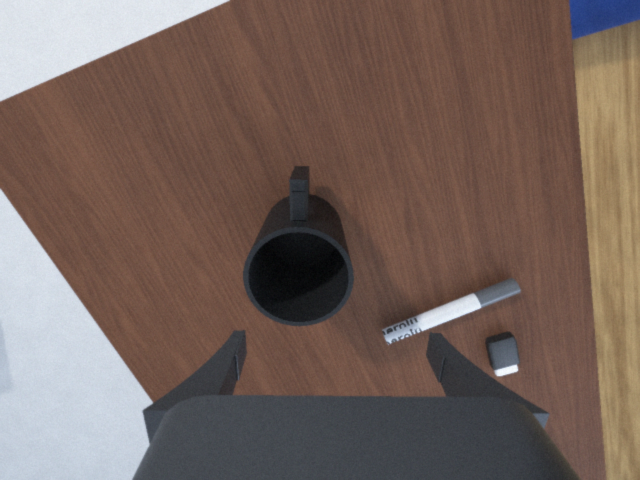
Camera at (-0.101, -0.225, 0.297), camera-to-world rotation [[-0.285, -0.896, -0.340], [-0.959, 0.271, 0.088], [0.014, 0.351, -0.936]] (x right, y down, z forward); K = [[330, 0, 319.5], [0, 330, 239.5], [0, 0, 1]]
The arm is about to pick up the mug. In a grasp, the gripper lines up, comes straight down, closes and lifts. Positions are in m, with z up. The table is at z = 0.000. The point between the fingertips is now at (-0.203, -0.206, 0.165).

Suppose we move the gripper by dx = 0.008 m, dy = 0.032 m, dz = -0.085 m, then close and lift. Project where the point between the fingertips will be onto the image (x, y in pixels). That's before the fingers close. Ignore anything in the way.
(284, 270)

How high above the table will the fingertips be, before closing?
0.081 m

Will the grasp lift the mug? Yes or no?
No
